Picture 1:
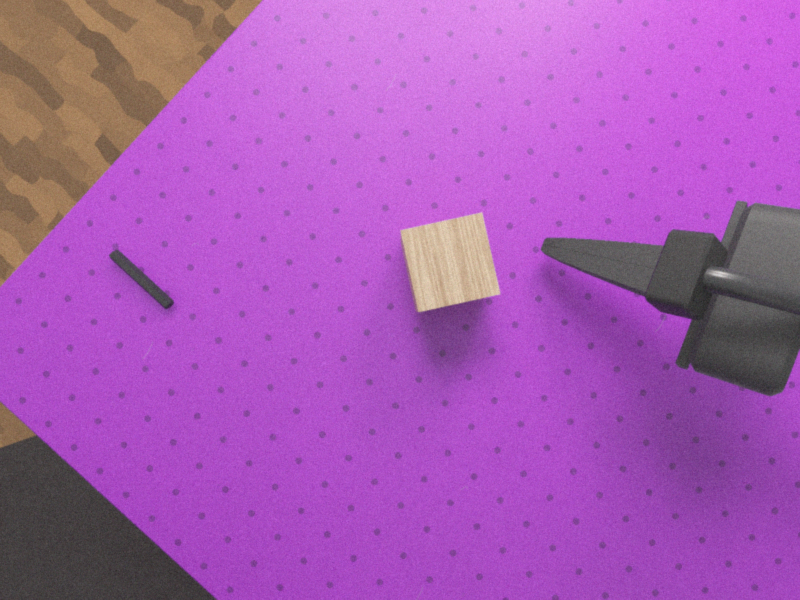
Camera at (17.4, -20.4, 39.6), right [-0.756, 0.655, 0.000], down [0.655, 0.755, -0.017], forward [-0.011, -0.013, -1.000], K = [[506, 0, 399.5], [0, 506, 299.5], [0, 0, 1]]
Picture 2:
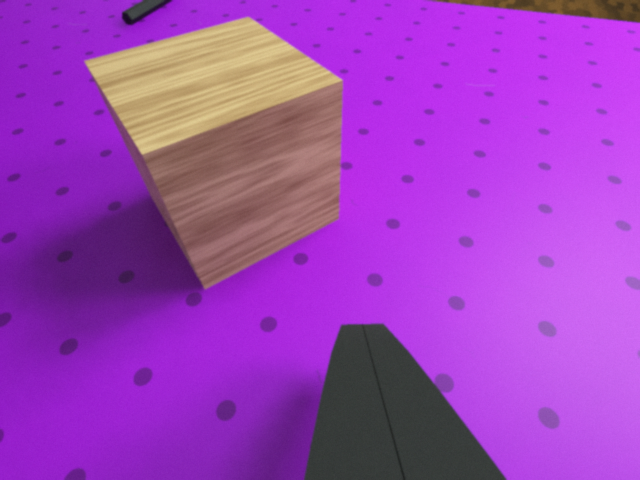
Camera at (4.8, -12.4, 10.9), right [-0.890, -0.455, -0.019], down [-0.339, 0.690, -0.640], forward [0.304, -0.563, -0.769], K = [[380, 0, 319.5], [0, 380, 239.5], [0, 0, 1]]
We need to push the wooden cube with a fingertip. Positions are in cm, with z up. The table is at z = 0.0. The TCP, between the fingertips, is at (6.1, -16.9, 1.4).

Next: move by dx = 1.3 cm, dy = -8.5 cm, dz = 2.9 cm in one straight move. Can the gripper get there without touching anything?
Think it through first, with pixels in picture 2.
Path of the gripper's tip: (361, 334) to (428, 78)
Height above the table: 1.4 cm to 4.3 cm
Nothing is in the way.
Answer: Yes

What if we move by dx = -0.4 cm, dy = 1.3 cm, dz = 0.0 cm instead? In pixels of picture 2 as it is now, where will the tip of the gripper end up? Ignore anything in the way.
(357, 384)

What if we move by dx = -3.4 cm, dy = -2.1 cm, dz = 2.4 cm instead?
(547, 271)

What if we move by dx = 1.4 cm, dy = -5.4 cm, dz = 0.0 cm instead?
(384, 194)
